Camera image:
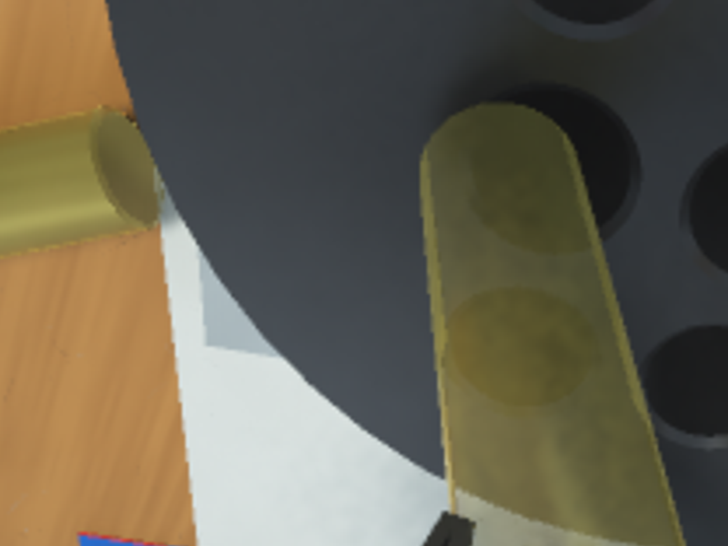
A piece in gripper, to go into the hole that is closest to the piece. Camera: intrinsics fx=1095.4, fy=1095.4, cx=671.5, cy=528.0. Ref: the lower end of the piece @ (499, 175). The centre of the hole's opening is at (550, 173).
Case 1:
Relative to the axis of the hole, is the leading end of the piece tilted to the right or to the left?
left
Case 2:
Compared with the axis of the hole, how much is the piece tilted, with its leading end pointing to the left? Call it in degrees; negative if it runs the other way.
11
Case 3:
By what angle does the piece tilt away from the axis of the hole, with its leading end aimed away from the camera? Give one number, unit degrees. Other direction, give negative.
-1
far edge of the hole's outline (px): (537, 243)
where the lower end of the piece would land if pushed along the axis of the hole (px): (503, 159)
